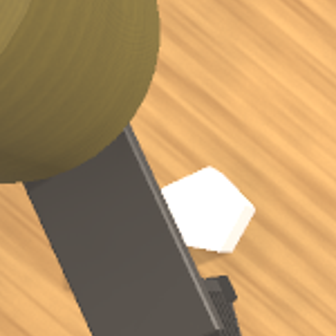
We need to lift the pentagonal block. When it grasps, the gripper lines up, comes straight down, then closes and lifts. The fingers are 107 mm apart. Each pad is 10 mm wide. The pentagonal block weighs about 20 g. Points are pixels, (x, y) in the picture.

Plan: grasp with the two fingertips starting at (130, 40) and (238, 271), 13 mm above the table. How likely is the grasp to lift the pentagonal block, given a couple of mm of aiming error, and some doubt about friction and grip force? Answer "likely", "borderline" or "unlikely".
likely
